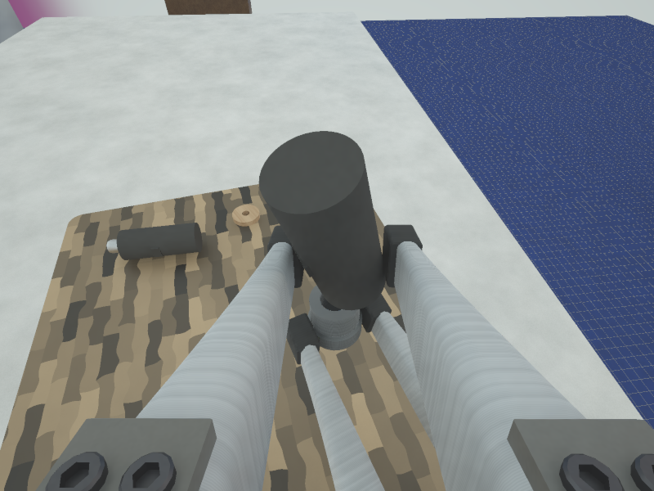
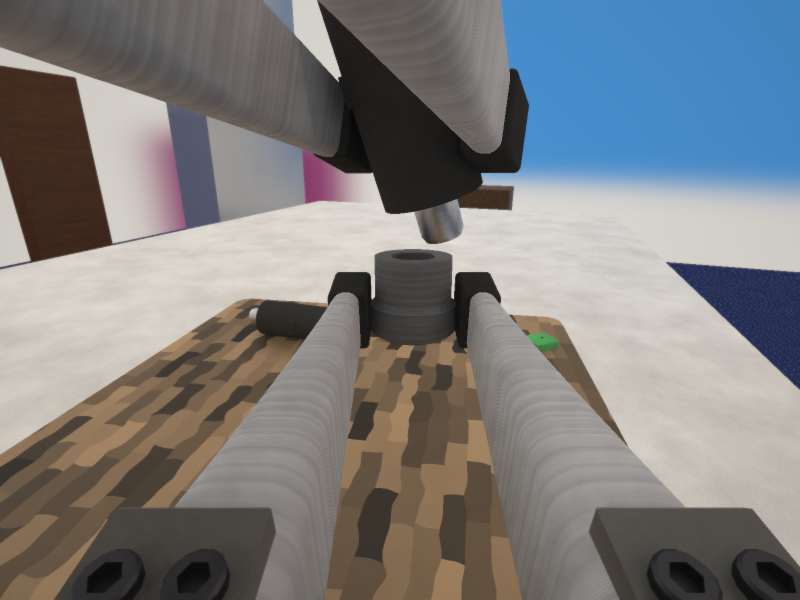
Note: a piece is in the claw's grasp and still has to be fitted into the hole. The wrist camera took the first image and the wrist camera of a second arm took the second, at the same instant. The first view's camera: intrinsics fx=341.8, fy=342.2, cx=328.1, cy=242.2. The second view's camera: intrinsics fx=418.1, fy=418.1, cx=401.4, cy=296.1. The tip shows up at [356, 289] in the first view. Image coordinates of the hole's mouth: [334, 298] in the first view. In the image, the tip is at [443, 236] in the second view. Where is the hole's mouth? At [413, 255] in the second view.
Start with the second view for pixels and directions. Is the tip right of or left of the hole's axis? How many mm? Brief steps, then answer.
Tip at [443, 236], hole at [413, 255]
Gap along the axis ≈ 6.2 mm
Pushed straight in, it lands at [443, 258]
Its miss has a component of 30.0 px right
Scale that way ≈ 3.41 px/mm
Offset = 30.0 / 3.41 = 8.8 mm
=> 8.8 mm right
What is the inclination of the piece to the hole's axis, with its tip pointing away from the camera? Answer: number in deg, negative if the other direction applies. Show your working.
If it were straight, the piece would be seen about 82° from end-on
It's seen about 73° from end-on
Its rear end leans 82 - 73 = 9° closer to the camera, so its tip points farther from the camera
=> 9
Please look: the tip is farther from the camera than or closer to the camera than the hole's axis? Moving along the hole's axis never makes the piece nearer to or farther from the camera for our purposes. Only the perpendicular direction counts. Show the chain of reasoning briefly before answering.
The second view: tip at [443, 236], hole at [413, 255]
The first view: tip at [356, 289], hole at [334, 298]
Let g be the gap along the axis, d the offset away from the second view's camera, and s the offset to the right in the second view
s ≈ 8.8 mm
In the second view it looks 5.4 mm out along the axis: 0.98 g + 0.18 d - 0.01 s = 5.4
In the first view it looks 3.8 mm out along the axis: 0.6 g + 0.74 d + 0.31 s = 3.8
Solving: g = 6.3 mm, d = -3.6 mm
=> closer
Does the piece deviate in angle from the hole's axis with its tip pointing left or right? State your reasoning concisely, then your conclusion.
Tip at [443, 236]
30 mm back along its center line: [414, 128]
If it were straight, that would be at [447, 123]
The difference has a component of 32.6 px left
At about 3.84 px/mm, that's 32.6 / 3.84 = 8.5 mm
Its rear end leans asin(8.5 / 30) = 16° that way, so its tip points right
=> right
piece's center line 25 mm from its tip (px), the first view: [346, 263]
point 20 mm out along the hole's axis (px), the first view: [334, 269]
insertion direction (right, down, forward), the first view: [0.02, 0.72, 0.69]
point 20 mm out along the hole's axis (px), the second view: [414, 186]
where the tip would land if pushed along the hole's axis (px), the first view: [355, 298]
